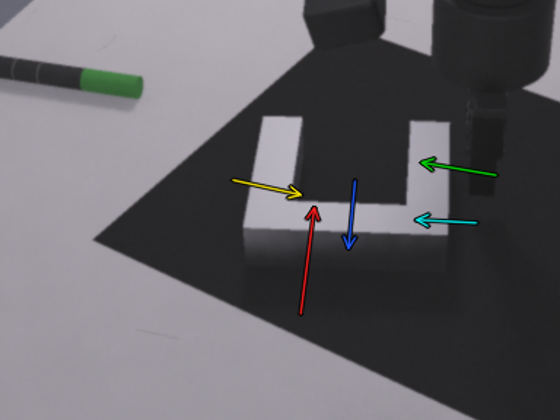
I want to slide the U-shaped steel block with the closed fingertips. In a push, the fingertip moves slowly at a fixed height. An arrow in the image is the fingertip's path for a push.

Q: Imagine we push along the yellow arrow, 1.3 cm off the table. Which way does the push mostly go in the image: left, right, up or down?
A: right

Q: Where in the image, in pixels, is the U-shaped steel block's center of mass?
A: (350, 202)

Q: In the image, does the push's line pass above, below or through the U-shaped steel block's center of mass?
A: Through it

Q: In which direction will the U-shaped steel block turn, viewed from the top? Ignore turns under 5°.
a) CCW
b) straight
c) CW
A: b
